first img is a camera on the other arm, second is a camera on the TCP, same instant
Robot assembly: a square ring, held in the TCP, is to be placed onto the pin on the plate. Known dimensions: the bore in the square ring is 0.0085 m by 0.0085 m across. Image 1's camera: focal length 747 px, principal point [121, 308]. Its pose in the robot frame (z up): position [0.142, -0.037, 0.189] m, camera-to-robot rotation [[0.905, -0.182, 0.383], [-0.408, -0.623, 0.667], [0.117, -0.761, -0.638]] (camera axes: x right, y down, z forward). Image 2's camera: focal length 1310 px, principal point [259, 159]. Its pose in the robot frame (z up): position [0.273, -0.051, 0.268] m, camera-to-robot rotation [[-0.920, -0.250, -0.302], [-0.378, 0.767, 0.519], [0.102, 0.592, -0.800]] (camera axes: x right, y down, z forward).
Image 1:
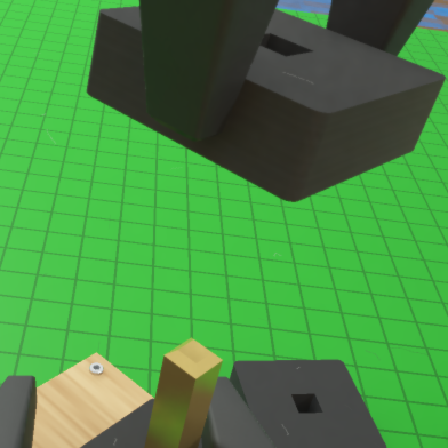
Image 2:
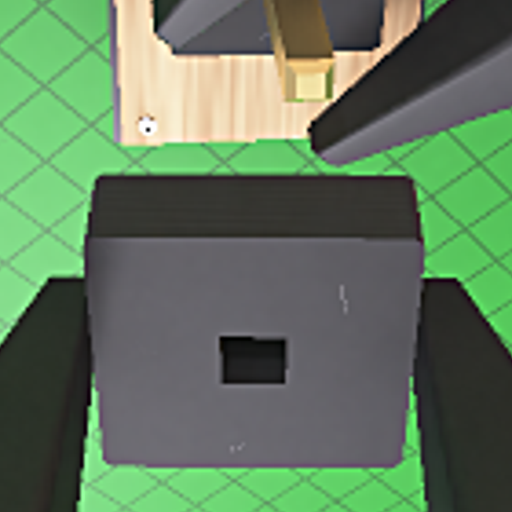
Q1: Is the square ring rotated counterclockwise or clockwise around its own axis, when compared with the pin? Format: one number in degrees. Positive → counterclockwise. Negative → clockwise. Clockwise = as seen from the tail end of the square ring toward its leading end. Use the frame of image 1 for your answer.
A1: 1
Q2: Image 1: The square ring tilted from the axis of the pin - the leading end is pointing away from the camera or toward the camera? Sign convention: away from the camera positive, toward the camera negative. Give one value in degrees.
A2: -5
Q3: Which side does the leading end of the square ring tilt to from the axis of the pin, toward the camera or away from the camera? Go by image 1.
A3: toward
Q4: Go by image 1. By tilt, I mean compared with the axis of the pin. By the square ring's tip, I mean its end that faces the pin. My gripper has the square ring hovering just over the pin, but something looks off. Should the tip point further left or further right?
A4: Further right.
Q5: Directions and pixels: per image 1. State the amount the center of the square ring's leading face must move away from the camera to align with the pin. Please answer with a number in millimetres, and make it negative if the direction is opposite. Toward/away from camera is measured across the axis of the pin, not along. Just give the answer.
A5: -15
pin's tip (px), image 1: [195, 351]
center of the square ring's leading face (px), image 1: [254, 122]
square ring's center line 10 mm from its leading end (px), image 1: [272, 63]
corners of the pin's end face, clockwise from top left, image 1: [177, 349], [193, 339], [212, 352], [196, 363]
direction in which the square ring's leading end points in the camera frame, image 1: [-0.19, 0.80, 0.57]
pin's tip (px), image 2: [310, 86]
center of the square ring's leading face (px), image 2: [253, 293]
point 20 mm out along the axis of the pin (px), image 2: [329, 161]
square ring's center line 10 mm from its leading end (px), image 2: [253, 345]
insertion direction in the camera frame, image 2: [-0.10, -0.59, 0.80]
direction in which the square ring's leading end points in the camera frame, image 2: [0.00, -0.59, 0.80]
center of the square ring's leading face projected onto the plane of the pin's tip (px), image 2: [229, 127]
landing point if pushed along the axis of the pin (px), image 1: [208, 303]
